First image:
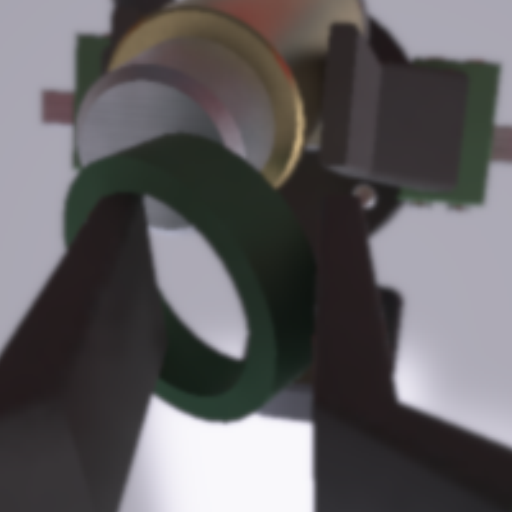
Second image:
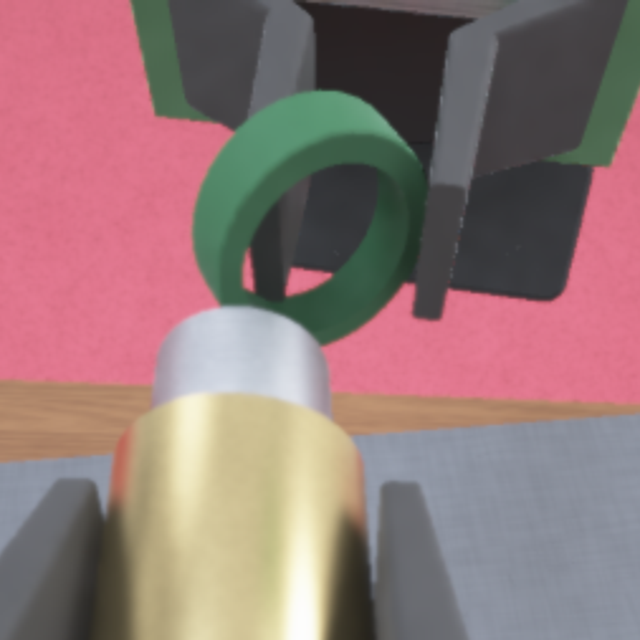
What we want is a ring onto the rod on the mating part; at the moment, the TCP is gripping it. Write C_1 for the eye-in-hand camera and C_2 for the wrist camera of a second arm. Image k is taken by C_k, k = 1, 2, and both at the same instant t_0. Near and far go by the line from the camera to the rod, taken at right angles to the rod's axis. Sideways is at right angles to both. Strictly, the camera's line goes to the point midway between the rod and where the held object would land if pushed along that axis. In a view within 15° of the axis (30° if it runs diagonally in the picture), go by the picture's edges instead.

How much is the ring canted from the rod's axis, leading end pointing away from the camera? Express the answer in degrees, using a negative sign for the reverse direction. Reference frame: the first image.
-17.3
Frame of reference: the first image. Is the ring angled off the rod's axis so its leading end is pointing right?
Yes
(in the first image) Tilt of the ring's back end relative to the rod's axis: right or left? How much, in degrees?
17.9° left
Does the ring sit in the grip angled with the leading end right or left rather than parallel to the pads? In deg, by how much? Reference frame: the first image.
35.0° right
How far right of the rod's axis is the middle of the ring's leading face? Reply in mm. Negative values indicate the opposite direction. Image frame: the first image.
12.5
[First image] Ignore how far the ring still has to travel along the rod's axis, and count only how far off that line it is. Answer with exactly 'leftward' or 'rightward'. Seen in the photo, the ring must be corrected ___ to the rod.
leftward
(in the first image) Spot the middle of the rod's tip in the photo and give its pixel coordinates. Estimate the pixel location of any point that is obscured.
(155, 159)
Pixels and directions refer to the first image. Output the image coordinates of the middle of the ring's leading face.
(216, 267)
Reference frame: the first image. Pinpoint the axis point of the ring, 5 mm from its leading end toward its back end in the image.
(182, 287)
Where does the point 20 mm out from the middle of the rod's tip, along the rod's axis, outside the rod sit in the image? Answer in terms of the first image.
(75, 235)
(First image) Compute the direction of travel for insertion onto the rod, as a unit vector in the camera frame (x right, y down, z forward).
[0.18, -0.55, 0.82]
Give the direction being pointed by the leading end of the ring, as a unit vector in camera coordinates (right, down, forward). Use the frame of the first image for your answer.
[0.58, -0.46, 0.67]
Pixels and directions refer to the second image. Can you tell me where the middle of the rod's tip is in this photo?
(244, 369)
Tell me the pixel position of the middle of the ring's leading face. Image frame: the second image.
(328, 256)
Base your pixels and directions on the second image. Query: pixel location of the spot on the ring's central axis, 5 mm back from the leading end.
(310, 232)
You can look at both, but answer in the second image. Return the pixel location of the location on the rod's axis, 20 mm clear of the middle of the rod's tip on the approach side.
(246, 260)
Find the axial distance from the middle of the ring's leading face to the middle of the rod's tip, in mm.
11.8
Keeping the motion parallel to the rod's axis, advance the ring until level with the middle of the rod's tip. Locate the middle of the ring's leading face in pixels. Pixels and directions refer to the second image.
(332, 324)
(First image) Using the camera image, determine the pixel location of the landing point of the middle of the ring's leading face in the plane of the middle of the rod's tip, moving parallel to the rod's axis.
(247, 220)
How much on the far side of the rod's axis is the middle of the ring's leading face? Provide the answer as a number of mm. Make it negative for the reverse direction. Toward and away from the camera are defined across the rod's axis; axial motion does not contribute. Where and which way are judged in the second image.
-7.0
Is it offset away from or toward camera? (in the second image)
Toward
